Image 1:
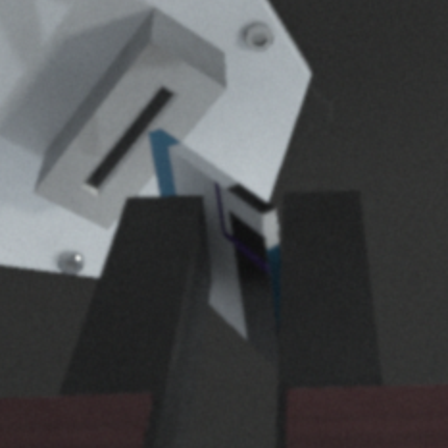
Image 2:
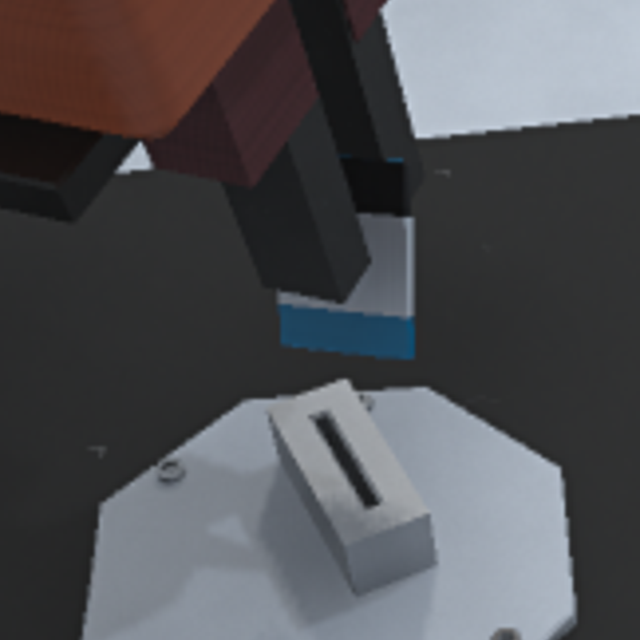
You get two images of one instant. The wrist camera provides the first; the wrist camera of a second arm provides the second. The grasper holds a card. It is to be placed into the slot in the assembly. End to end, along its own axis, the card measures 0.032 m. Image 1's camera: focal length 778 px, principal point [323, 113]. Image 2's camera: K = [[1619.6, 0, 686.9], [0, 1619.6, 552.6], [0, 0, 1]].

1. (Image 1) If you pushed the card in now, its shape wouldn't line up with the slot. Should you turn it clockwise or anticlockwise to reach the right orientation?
Turn it clockwise.
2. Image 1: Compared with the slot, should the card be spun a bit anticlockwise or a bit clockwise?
clockwise
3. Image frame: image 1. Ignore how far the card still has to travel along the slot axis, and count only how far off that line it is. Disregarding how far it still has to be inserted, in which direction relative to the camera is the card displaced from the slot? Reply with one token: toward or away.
toward
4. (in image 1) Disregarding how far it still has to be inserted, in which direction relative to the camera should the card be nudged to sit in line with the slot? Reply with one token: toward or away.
away
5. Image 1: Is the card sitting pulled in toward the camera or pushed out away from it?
Pulled in toward the camera, 2 mm.
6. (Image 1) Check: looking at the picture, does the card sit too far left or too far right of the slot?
Too far right
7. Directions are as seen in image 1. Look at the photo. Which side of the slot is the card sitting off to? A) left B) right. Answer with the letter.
B
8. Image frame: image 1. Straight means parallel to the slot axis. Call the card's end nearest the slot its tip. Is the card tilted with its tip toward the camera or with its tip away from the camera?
It's tilted 16° with its tip away from the camera.
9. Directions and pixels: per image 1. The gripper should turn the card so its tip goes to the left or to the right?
So the tip goes to the right.
